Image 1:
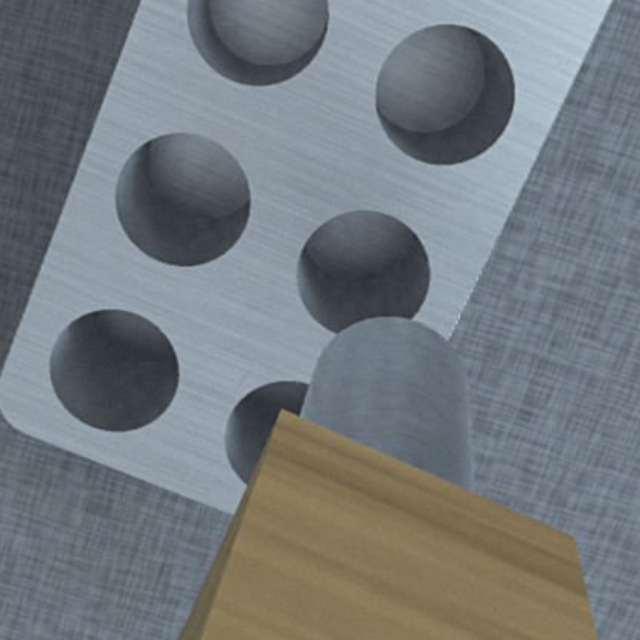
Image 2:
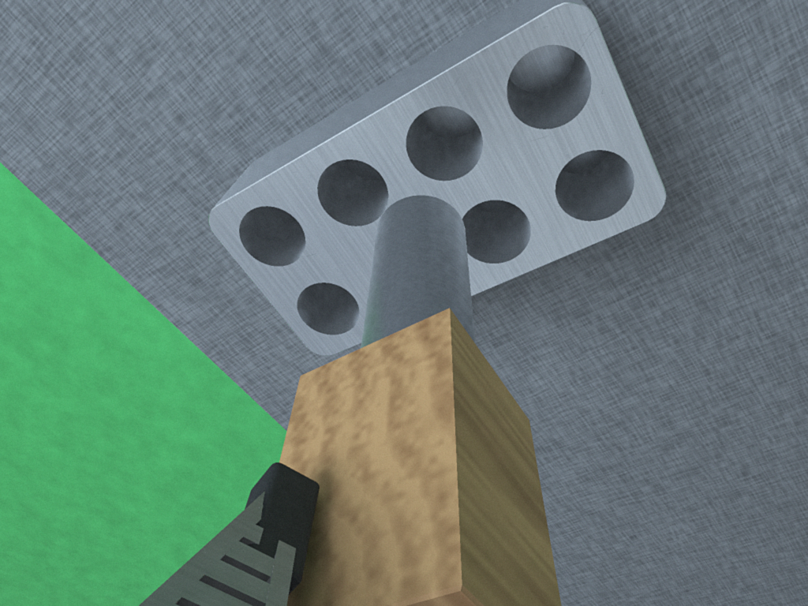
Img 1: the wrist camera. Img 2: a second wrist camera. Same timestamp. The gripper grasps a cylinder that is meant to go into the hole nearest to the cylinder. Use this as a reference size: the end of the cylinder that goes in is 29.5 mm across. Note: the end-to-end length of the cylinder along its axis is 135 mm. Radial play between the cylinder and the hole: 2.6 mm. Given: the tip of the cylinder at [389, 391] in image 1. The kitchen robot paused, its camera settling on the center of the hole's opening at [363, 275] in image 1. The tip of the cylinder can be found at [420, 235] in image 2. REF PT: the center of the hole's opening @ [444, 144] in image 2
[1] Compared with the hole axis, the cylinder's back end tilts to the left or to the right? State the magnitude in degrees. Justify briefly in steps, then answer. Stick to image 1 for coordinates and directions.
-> Tip at [389, 391]
50 mm back along its center line: [374, 512]
If it were straight, that would be at [406, 510]
The difference has a component of 31.8 px to the left
At about 6.79 px/mm, that's 31.8 / 6.79 = 4.7 mm
Its back end leans asin(4.7 / 50) = 5° that way, so its tip points to the right
Final answer: left, 5 degrees
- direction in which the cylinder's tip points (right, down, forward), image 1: [0.11, -0.29, 0.95]
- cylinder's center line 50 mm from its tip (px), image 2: [418, 331]
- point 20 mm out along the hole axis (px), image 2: [441, 161]
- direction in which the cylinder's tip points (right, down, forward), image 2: [0.03, -0.60, 0.80]
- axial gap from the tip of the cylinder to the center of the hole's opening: 88.5 mm
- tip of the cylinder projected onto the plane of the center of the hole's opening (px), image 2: [438, 143]
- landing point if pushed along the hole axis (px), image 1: [372, 271]
